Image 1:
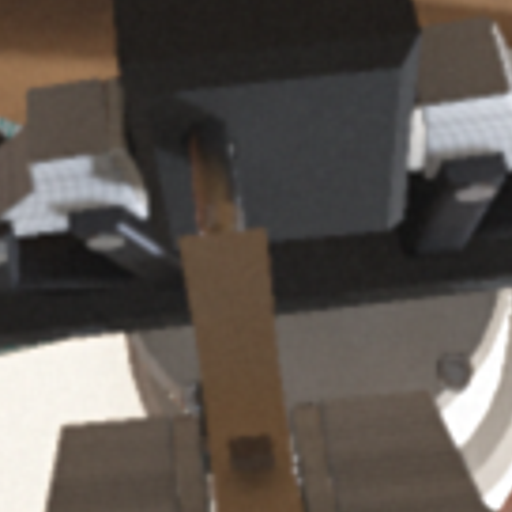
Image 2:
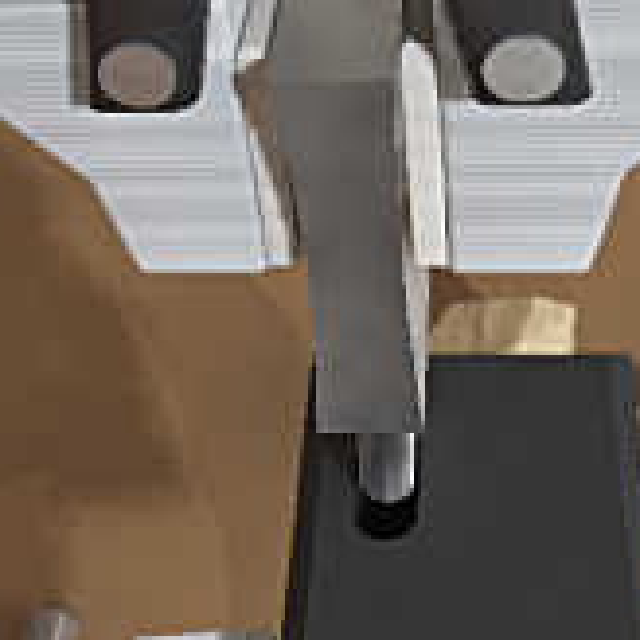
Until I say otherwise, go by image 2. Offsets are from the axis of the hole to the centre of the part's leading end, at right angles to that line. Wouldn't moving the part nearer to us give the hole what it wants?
Yes
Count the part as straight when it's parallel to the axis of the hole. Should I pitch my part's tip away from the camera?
Yes.
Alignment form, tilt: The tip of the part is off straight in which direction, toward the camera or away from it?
The tip is off straight by 2° toward the camera.
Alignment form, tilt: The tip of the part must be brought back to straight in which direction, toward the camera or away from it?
The tip must be brought back 2° away from the camera.
